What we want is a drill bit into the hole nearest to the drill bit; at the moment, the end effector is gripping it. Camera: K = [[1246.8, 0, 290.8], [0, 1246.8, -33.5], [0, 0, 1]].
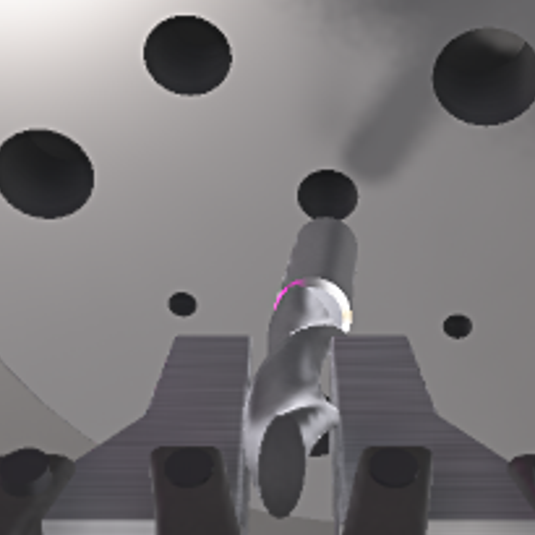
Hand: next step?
Tilt the drill bit's rear end 20 degrees to the far side, pivoting on its leading end. Move the drill bit 2.4 mm to the far side. Then push it straight in.

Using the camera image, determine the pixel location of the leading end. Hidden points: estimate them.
(326, 247)

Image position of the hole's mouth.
(327, 196)

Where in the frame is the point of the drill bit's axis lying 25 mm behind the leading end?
(316, 293)

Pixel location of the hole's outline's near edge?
(329, 169)

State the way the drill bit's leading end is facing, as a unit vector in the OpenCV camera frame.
[0.08, -0.02, 1.00]

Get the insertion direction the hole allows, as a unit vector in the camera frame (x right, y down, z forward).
[0.06, -0.36, 0.93]

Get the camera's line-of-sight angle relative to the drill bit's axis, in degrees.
14

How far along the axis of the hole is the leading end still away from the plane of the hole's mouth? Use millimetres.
18.6 mm

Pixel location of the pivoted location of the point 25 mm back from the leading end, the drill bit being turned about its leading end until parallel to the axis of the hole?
(319, 352)
